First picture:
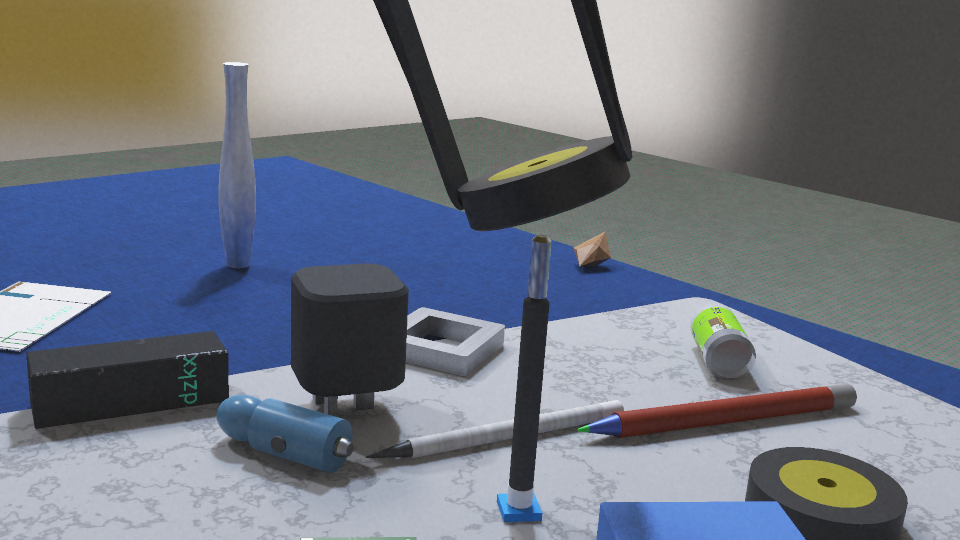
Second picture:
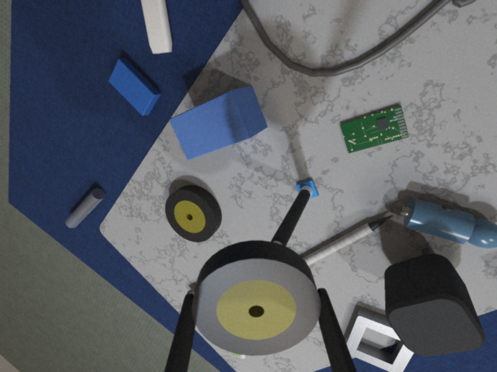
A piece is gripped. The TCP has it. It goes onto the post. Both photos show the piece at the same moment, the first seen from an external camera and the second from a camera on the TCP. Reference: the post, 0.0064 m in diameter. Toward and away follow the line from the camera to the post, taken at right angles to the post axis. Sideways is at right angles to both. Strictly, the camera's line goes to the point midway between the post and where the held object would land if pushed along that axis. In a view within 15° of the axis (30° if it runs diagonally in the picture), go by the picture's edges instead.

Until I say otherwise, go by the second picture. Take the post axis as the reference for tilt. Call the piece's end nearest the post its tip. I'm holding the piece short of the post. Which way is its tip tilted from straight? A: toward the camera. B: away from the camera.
B
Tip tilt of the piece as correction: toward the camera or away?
As correction, the tip should be tilted 9° toward the camera.
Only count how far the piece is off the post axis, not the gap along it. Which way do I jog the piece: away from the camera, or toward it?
toward
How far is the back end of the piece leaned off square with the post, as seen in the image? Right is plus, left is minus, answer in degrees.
21°
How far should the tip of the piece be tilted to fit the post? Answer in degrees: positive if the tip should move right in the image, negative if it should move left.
+21°
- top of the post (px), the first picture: (542, 235)
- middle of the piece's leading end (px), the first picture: (550, 202)
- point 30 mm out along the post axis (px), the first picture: (549, 144)
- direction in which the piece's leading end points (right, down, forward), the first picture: [0.32, 0.93, 0.19]
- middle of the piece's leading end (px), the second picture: (255, 288)
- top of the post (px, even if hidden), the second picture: (264, 268)
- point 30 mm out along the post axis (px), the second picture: (240, 314)
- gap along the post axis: 10.3 mm
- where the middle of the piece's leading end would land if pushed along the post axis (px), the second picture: (262, 274)
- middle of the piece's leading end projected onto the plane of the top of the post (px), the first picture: (547, 233)
